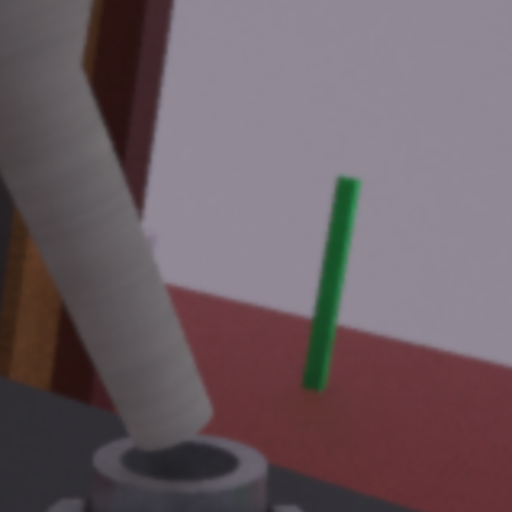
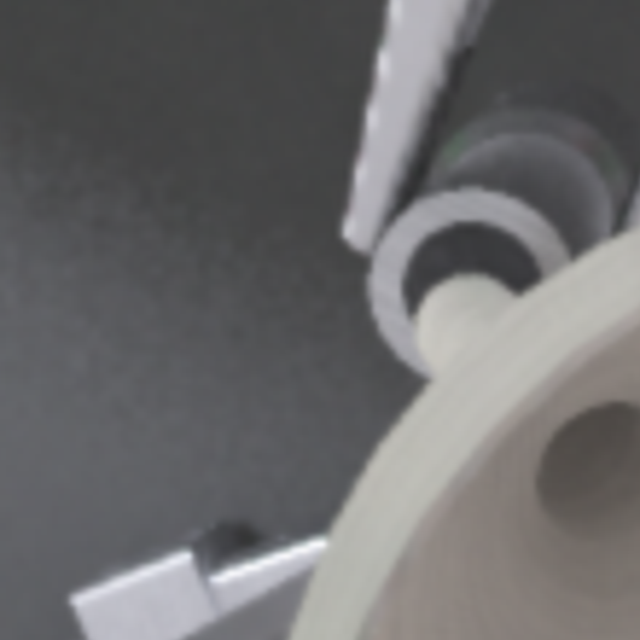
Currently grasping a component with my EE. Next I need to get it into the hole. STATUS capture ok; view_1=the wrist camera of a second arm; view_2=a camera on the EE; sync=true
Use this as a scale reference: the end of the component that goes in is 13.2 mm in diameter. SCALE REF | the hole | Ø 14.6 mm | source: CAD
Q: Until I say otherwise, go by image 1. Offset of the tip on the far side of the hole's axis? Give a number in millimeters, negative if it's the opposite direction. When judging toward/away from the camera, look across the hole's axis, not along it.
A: 2.5
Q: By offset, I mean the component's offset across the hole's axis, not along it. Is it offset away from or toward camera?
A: Away
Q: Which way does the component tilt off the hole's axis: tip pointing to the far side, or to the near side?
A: far side
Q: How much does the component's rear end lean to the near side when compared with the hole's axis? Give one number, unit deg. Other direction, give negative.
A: 10.3
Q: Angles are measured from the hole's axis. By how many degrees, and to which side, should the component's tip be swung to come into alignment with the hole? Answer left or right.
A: 23.1 degrees, left
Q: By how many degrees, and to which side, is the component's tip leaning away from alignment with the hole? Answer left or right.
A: 23.1 degrees, right
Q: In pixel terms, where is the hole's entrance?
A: x=180, y=460
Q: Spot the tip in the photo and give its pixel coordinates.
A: x=172, y=425
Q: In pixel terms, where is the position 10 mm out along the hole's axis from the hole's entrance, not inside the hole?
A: x=182, y=379
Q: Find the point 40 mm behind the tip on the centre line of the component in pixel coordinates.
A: x=41, y=124
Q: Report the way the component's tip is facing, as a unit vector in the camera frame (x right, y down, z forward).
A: [0.36, 0.89, 0.28]
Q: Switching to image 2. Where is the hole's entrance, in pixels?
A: x=473, y=289
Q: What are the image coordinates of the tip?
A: x=467, y=325
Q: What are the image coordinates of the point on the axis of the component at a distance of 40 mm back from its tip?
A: x=590, y=454
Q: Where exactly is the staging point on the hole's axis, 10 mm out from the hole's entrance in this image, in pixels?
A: x=453, y=317
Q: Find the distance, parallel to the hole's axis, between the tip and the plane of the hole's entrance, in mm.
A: 3.5 mm
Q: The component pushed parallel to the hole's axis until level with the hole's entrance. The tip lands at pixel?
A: x=474, y=315
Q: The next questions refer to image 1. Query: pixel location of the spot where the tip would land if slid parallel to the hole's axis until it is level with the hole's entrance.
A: x=171, y=452
